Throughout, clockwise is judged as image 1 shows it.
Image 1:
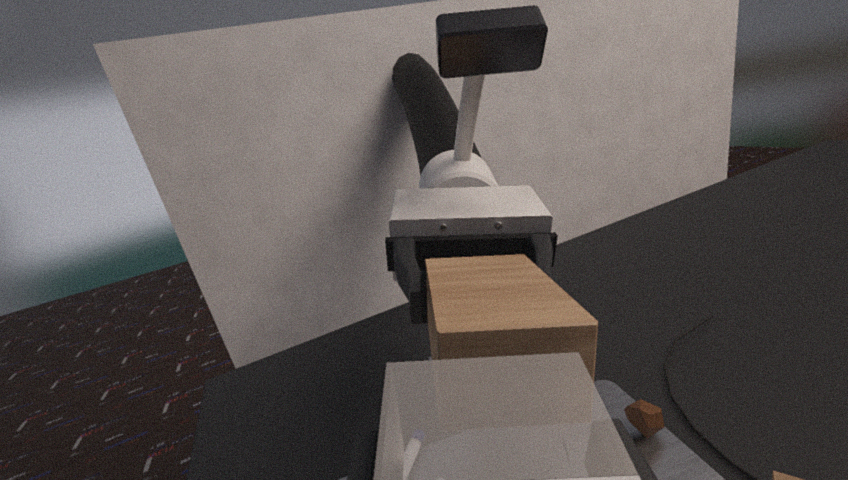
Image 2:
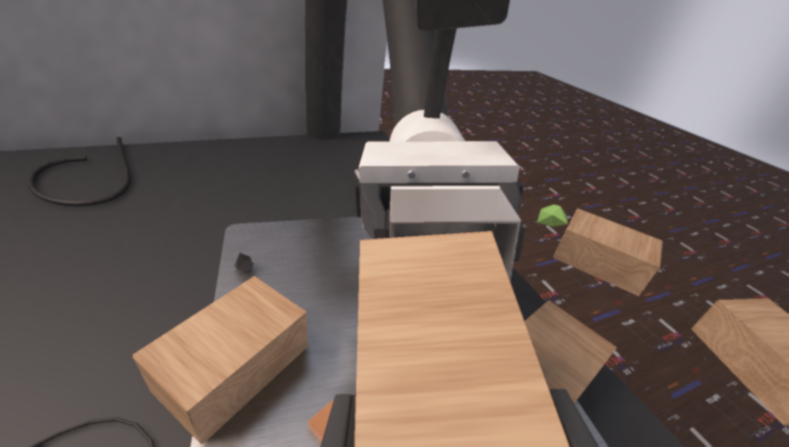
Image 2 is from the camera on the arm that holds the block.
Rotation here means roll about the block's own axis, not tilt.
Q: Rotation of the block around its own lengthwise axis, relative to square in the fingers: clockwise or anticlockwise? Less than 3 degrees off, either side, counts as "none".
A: none

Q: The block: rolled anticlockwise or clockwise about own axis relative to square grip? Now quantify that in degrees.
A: 0 degrees

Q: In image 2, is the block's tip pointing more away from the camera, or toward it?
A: Away
